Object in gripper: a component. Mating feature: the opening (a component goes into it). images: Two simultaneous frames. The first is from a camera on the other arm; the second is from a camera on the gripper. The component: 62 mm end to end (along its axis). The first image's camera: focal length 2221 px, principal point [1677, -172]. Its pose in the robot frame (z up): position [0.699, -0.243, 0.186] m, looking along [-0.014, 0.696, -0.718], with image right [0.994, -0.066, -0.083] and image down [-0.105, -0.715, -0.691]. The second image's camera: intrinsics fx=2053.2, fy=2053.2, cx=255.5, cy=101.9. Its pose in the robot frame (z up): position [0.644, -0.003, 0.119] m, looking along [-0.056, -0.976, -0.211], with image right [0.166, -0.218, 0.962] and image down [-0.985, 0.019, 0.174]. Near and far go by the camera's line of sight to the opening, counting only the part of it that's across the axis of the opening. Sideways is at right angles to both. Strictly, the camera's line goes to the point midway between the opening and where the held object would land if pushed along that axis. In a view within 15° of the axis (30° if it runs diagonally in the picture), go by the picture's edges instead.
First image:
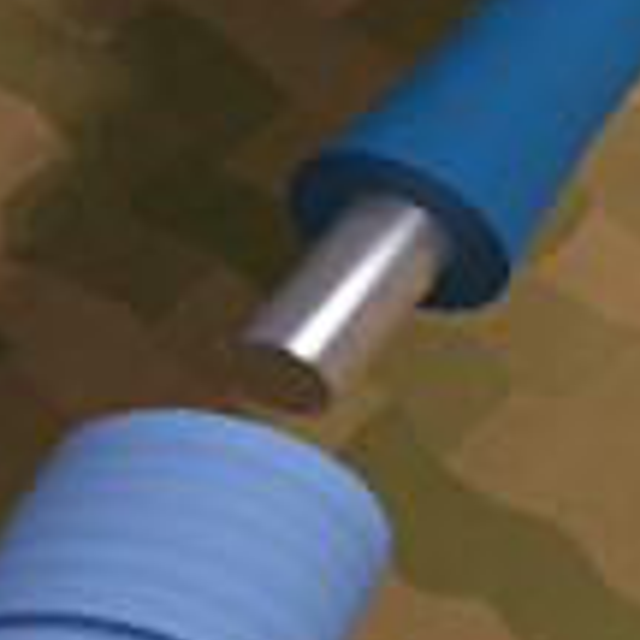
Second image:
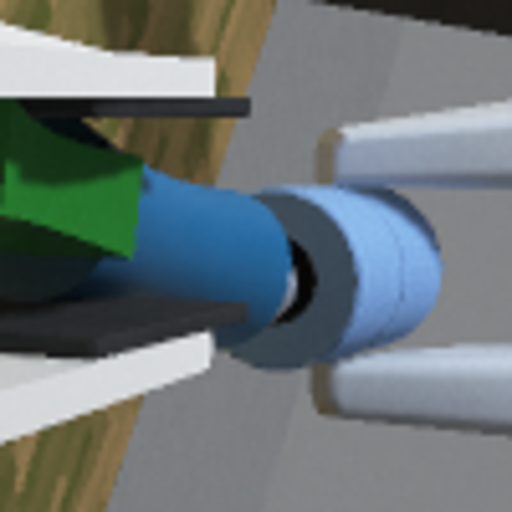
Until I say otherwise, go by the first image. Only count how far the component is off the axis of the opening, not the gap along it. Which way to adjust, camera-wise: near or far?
Far.
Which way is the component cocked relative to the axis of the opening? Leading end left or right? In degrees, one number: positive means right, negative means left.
-9
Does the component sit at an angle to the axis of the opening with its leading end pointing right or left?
left
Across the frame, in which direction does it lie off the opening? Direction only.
left
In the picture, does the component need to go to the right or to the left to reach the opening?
It needs to go to the right.
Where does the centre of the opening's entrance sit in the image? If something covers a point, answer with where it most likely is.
[223, 507]
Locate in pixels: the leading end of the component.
[277, 378]
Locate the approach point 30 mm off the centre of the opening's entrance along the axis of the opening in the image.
[457, 105]
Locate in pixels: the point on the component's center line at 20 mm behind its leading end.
[489, 125]
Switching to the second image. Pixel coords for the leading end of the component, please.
[262, 285]
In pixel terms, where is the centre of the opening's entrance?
[274, 279]
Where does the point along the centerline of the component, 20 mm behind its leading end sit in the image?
[170, 252]
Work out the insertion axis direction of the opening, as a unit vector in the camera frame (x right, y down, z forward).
[0.37, 0.03, 0.93]
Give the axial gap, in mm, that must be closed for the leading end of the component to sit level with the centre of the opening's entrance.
7 mm
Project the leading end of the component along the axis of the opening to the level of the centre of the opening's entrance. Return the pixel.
[291, 281]
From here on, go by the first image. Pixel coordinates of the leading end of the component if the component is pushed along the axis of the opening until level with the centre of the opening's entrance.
[212, 488]
